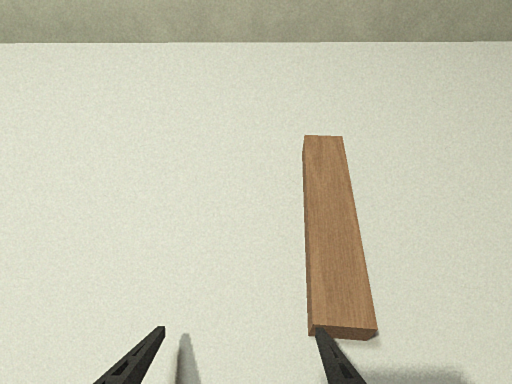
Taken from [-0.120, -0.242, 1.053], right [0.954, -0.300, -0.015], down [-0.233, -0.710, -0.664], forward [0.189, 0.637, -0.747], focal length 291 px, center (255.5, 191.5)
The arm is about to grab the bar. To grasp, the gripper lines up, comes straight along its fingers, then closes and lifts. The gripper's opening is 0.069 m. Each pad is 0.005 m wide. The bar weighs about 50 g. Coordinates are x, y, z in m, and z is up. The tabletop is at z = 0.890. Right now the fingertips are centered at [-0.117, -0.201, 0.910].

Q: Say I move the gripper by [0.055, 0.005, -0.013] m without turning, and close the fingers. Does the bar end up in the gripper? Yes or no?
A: Yes

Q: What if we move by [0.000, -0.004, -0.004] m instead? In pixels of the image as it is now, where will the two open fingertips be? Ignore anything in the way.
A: [168, 342] and [317, 344]

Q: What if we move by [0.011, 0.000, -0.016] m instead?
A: [194, 333] and [331, 334]
